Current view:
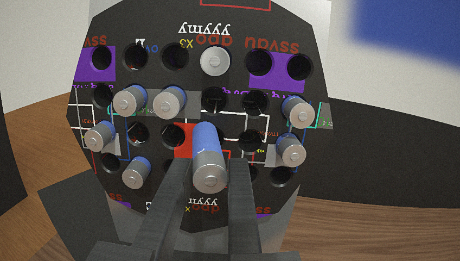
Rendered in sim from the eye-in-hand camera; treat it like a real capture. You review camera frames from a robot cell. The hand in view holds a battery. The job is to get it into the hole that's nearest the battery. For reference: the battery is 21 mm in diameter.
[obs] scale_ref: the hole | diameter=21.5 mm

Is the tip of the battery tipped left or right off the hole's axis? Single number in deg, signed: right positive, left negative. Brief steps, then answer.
Tip at [204, 132]
50 mm back along its center line: [208, 162]
If it were straight, that would be at [197, 161]
The difference has a component of 10.5 px right
At about 1.53 px/mm, that's 10.5 / 1.53 = 6.9 mm
Its back end leans asin(6.9 / 50) = 8° that way, so its tip points left
So: -8
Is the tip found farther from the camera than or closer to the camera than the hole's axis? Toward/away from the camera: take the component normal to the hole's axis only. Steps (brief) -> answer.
Tip at [204, 132], hole at [211, 139]
Gap along the axis ≈ 3.0 mm
Pushed straight in, it lands at [204, 131]
Its miss has a component of 6.8 px closer to the camera
Scale that way ≈ 1.06 px/mm
Offset = 6.8 / 1.06 = 6.4 mm
So: closer
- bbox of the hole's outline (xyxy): [199, 128, 223, 150]
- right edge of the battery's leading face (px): [216, 134]
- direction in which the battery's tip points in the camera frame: [-0.15, -0.38, 0.91]
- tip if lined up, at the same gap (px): [211, 141]
